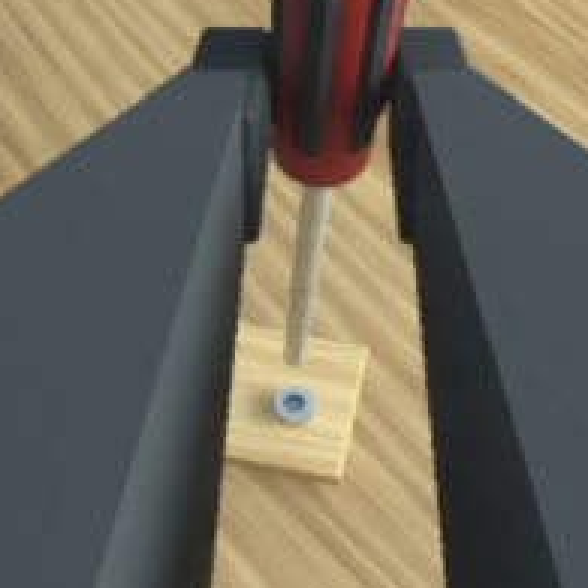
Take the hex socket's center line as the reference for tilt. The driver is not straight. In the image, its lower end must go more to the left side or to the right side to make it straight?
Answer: right
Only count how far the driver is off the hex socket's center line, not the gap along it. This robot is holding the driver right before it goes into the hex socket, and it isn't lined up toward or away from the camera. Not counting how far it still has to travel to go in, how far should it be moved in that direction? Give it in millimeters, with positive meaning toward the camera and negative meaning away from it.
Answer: -1 mm
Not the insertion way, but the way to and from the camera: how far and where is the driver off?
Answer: 1 mm too close to the camera
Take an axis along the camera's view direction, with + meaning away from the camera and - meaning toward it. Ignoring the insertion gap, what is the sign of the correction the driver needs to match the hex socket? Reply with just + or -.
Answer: +
